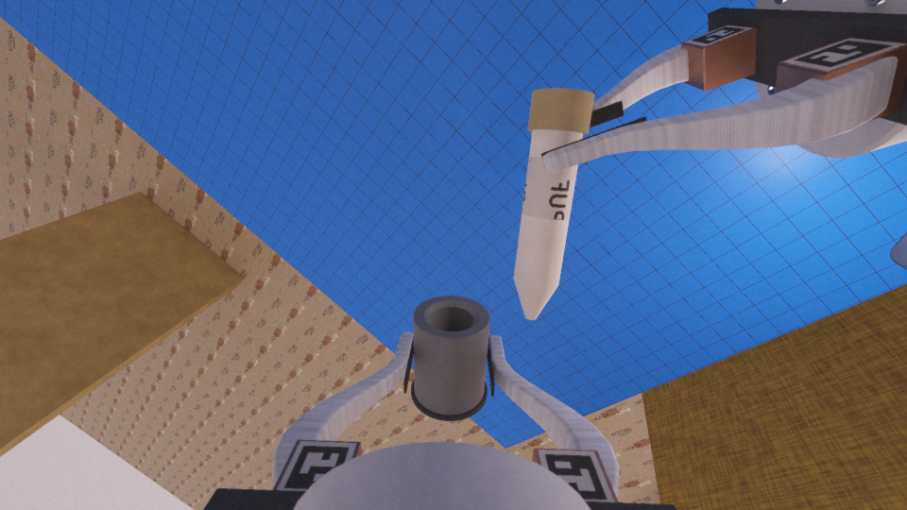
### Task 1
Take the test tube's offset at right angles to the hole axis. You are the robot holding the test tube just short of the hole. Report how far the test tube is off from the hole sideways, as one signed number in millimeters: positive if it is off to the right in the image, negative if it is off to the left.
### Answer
+30.9 mm

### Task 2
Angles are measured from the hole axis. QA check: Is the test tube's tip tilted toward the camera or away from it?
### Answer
The tip is tilted 10.7° toward the camera.

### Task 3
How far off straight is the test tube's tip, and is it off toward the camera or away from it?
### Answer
10.7°, toward the camera
